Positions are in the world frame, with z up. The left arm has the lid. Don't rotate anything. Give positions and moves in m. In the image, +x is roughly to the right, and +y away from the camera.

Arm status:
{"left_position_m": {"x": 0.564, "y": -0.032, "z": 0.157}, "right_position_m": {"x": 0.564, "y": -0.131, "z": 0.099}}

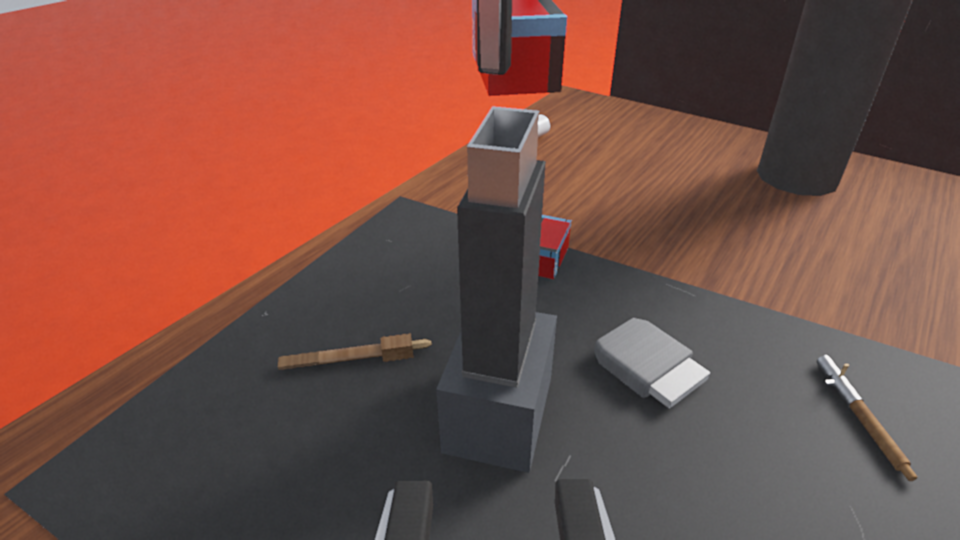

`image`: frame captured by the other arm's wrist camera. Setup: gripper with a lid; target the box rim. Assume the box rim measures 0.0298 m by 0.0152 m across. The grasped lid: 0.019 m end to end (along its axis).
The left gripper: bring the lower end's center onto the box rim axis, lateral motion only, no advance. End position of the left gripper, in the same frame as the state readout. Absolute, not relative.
{"x": 0.562, "y": -0.032, "z": 0.157}

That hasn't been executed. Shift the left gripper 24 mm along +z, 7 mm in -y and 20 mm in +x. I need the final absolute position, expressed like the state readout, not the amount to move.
{"x": 0.584, "y": -0.039, "z": 0.181}
